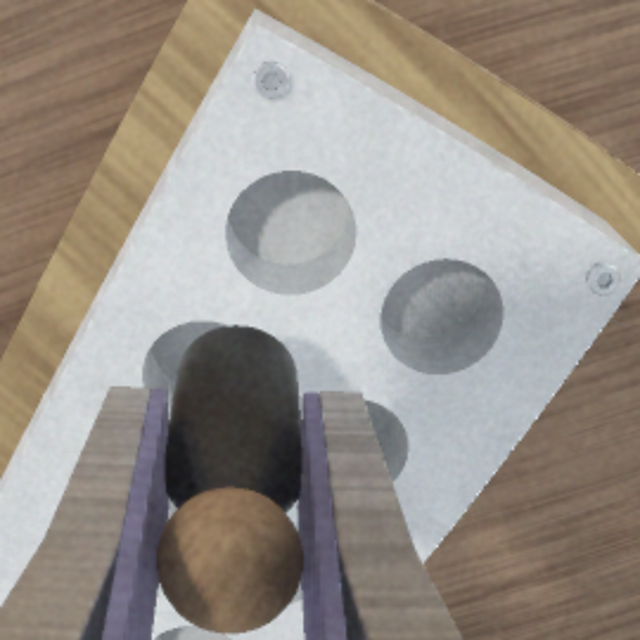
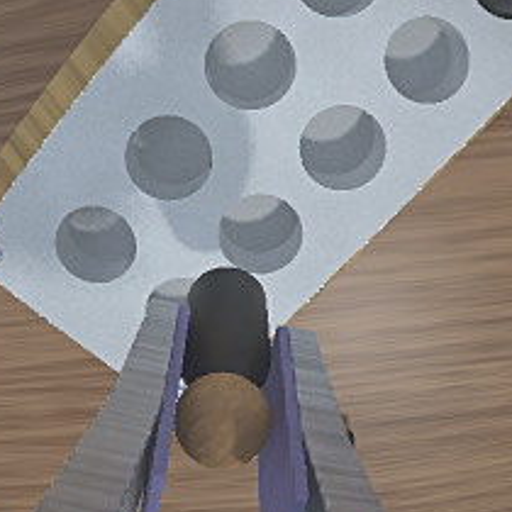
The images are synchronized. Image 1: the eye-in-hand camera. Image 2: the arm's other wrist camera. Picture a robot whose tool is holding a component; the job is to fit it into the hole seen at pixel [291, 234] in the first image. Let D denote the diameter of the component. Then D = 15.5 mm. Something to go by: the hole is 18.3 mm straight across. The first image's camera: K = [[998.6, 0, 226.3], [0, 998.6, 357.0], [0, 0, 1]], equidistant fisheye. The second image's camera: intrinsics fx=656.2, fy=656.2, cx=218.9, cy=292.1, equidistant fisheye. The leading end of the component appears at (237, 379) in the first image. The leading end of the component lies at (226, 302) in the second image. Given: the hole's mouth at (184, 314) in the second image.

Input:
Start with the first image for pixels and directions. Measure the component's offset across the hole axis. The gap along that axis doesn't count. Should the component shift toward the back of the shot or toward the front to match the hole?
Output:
Toward the front
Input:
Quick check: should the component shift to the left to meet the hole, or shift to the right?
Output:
It should shift to the right.
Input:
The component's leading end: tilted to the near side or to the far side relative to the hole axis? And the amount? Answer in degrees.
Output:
0°
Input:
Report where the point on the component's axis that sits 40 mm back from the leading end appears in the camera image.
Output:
(229, 571)
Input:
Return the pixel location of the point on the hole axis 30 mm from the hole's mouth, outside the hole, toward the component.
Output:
(299, 318)
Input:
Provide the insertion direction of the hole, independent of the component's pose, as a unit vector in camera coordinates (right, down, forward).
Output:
[0.03, -0.43, 0.90]
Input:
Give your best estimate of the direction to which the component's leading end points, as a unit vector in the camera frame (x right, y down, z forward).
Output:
[0.03, -0.43, 0.90]
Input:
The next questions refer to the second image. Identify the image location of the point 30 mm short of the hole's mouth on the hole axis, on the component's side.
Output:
(172, 387)
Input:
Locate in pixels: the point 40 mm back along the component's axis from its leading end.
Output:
(221, 428)
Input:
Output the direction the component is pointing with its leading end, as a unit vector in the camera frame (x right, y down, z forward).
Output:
[0.03, -0.43, 0.90]
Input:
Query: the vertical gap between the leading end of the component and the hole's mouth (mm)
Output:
17.8 mm
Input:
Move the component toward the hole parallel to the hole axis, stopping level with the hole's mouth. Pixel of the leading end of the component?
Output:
(228, 266)
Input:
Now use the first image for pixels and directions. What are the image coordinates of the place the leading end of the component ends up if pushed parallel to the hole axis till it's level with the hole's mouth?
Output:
(239, 323)
